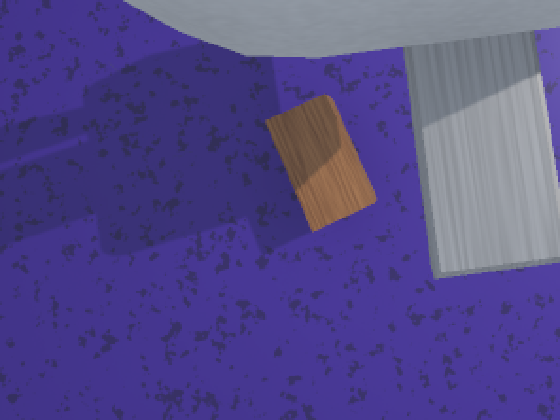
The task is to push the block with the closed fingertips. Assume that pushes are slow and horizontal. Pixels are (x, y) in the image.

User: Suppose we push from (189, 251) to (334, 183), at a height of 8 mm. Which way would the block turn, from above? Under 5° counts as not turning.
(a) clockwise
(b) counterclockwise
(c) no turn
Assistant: b
